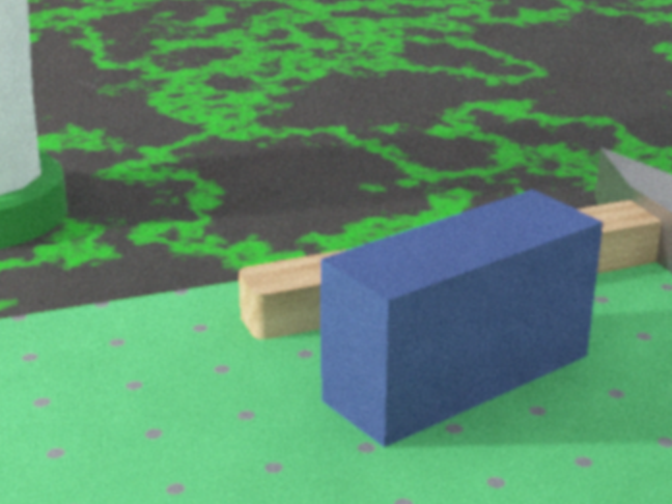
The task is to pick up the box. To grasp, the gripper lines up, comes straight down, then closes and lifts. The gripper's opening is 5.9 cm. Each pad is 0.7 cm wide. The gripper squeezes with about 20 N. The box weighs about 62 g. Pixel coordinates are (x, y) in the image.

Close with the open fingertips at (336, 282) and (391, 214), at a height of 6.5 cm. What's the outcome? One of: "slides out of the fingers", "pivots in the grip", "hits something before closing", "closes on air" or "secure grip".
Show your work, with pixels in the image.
Way in: clear.
Between the pads: nothing. They close 0.4 cm short of it.
Answer: closes on air
